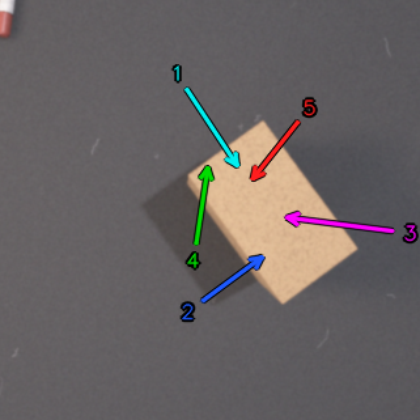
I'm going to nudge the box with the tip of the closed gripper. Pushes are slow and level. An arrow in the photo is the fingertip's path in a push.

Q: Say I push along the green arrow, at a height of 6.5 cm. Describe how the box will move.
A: It slides, and turns clockwise by about 20° (seen from above).
